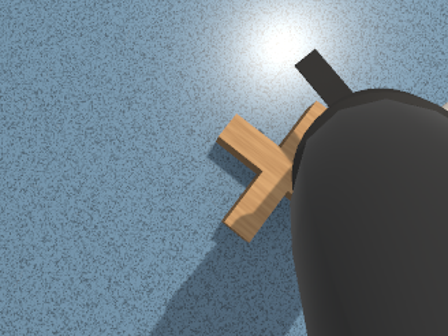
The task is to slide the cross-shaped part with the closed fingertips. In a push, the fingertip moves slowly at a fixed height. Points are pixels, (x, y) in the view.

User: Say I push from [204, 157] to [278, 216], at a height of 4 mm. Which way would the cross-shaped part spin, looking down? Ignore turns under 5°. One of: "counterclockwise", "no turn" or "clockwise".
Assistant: counterclockwise
